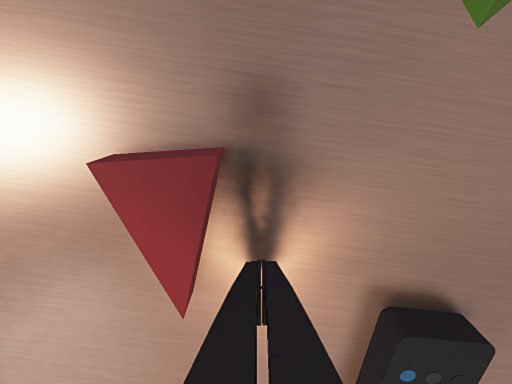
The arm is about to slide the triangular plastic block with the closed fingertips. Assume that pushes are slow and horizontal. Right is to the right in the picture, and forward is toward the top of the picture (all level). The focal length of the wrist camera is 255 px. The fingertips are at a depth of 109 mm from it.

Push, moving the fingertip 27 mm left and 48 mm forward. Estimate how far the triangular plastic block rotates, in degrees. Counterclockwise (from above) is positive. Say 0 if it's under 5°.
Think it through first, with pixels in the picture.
The push goes from [261, 276] to [188, 166].
In the picture, it goes mostly up.
The center of mass is at [171, 211].
The push's line passes right of the center of mass.
Pushing up, right of the center of mass, turns it counterclockwise.
Answer: 24
